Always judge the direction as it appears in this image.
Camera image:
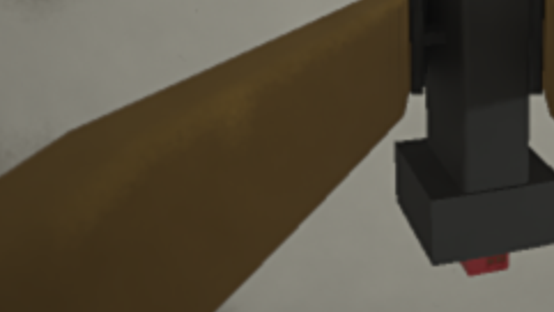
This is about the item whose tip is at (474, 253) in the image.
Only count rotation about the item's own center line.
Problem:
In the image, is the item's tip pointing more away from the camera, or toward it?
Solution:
away

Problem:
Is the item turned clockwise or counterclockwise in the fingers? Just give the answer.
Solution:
counterclockwise
